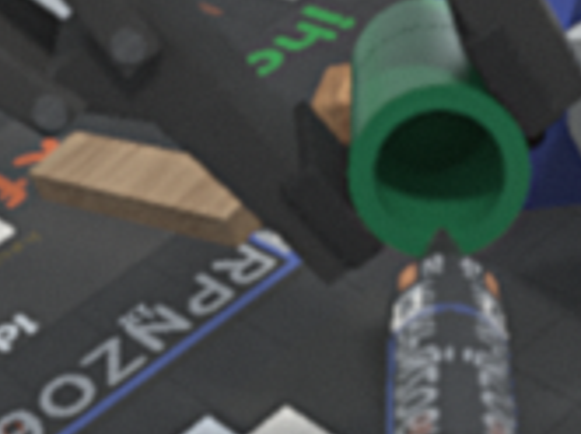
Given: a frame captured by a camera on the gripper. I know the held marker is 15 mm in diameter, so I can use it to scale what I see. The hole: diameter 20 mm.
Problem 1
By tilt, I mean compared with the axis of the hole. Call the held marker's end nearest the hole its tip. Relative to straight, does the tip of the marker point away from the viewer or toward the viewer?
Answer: away

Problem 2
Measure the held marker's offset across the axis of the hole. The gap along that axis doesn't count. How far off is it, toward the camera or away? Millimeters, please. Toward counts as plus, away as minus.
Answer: -5.6 mm

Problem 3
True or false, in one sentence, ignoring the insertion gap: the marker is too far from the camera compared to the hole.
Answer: True, it is too far from the camera.

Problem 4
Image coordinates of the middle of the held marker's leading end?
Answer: [441, 232]

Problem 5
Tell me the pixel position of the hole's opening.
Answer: [439, 175]

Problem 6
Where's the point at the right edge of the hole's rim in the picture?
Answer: [505, 166]

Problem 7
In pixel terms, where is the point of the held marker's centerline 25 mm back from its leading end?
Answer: [445, 304]

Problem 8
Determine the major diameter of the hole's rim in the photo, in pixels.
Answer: 134 px

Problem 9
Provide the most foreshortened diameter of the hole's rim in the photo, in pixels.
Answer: 128 px

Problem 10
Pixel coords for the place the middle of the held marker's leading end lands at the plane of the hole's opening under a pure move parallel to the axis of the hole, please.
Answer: [438, 211]

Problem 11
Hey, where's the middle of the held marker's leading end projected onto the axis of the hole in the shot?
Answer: [442, 195]
